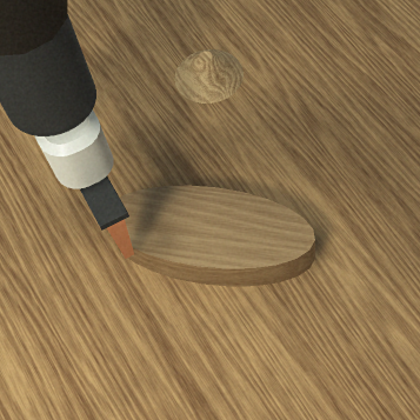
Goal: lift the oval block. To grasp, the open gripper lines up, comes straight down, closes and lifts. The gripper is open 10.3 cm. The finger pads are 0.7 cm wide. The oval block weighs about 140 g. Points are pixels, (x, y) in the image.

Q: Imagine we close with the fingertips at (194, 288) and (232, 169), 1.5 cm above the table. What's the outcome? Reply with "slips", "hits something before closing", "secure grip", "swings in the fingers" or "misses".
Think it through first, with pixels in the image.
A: Way in: clear.
The fingers overlap it by 1.4 cm from their tips.
Width at the pads: 6.5 cm
Once gripped, the pads press on it head-on.
Weight: about 140 g
Center of mass: (210, 235), 0.1 cm horizontally from the middle of where it's gripped
The pads can hold that.
Answer: secure grip
